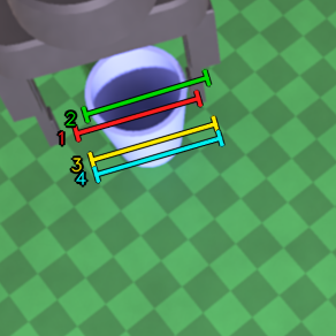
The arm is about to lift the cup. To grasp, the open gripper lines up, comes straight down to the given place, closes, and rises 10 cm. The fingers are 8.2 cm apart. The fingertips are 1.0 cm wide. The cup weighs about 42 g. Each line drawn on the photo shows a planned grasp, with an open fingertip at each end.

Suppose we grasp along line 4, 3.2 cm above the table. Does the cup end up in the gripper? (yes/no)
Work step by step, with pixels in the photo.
Open fingertips: [96, 174] and [220, 138]
Way in: clear.
The fingers overlap it by 4.3 cm from their tips.
They meet a corner or a slope.
That's too steep for friction to hold.
Answer: no
